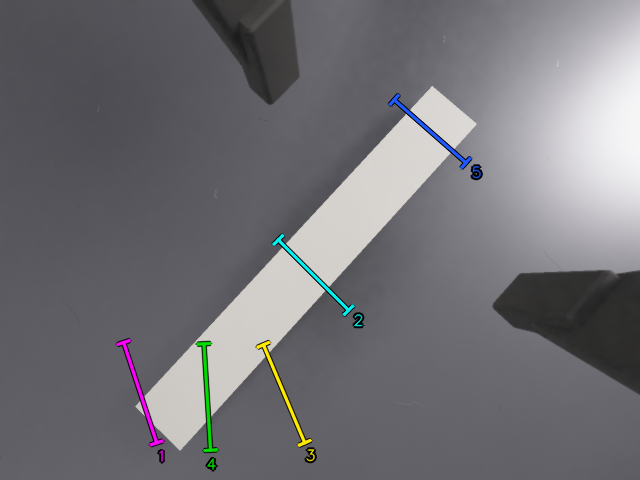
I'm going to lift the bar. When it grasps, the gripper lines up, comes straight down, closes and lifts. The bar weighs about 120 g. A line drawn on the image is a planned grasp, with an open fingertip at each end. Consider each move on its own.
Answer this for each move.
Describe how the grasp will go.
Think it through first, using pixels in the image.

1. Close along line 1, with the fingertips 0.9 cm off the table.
Open fingertips: (123, 342) and (156, 442)
Way in: clear.
The fingers overlap it by 0.9 cm from their tips.
They only catch its edge, so the first finger pushes it aside.
Answer: A finger catches its edge, and pushes it aside.

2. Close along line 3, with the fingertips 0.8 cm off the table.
Open fingertips: (263, 344) and (304, 442)
Way in: a finger hits the bar at (253, 350).
Answer: A finger hits the bar on the way in.

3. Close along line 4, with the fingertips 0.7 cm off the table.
Open fingertips: (203, 343) and (210, 450)
Way in: a finger hits the bar at (204, 345).
Answer: A finger hits the bar on the way in.
